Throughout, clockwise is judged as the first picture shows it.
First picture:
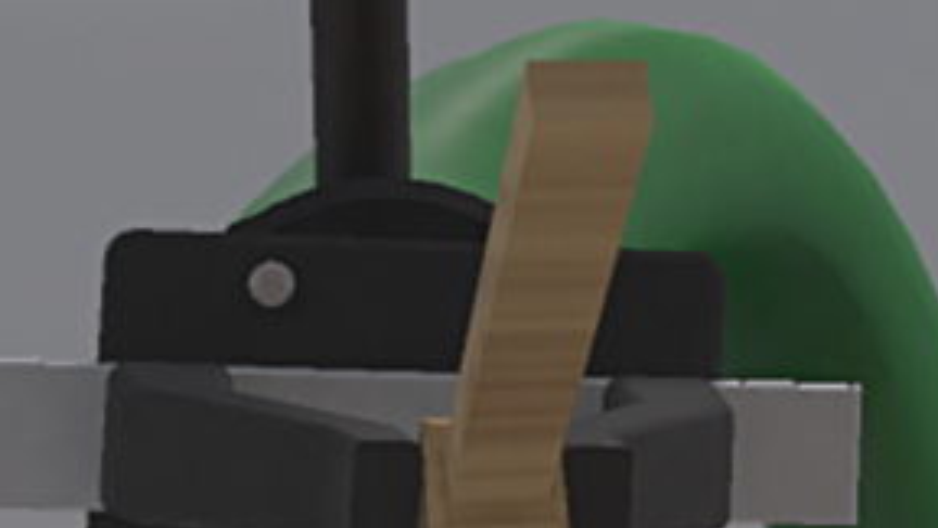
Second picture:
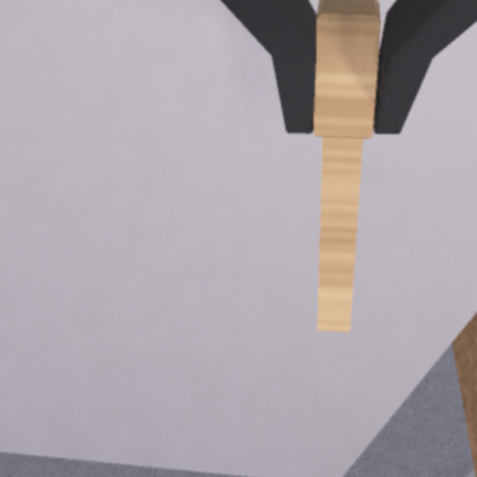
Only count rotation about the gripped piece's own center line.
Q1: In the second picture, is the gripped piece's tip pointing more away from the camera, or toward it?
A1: Away
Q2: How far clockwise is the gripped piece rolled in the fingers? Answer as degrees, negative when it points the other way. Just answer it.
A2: -4
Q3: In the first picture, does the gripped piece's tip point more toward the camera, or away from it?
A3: Toward
